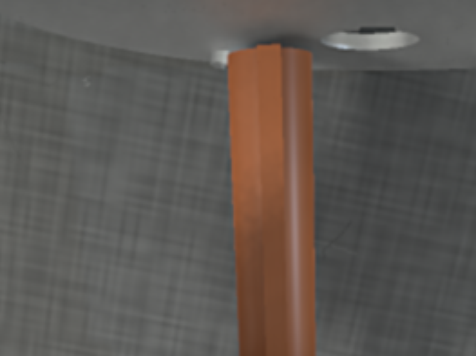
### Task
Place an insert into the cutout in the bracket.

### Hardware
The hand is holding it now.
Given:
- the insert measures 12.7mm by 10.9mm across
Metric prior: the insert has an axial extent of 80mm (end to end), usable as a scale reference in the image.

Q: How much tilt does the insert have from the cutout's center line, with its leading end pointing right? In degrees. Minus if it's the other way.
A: -2

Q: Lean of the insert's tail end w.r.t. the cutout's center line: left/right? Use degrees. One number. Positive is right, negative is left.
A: 2

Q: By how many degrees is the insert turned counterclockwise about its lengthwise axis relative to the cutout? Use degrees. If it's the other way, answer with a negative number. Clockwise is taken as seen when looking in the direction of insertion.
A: 2

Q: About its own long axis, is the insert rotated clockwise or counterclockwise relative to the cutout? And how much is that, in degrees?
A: Counterclockwise, 2°

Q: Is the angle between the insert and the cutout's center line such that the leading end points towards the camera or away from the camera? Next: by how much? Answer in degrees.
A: 0°

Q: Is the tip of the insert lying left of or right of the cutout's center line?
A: Left

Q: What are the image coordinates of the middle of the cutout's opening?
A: [369, 40]

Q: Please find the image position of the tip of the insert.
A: [269, 55]

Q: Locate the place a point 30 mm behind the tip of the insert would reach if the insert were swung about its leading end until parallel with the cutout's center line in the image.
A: [269, 289]

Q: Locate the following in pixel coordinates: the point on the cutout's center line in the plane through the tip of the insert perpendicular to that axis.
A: [369, 55]

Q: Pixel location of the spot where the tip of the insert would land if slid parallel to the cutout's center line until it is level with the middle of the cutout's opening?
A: [269, 40]
